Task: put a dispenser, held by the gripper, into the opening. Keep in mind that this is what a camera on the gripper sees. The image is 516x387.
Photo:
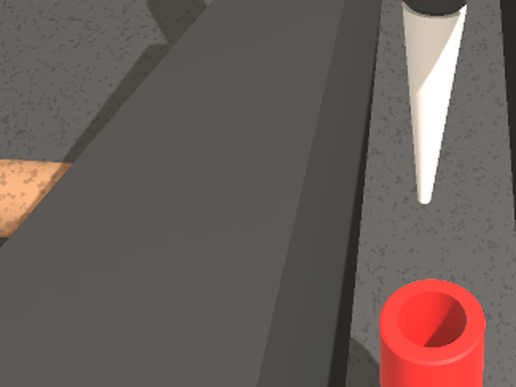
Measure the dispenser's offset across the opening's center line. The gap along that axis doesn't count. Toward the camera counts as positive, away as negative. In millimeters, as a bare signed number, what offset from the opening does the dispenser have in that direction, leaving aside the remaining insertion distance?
-18
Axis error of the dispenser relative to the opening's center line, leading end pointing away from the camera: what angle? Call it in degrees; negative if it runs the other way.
-9
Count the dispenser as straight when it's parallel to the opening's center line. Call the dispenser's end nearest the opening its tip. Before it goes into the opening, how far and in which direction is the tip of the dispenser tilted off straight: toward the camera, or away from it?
9° toward the camera
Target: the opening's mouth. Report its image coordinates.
(431, 318)
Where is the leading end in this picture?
(424, 200)
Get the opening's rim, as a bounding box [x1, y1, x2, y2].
[397, 291, 466, 347]
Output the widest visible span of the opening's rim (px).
70
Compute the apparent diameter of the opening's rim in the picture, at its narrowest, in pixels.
56
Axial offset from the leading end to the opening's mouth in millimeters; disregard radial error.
6 mm
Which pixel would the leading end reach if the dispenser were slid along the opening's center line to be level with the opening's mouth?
(424, 230)
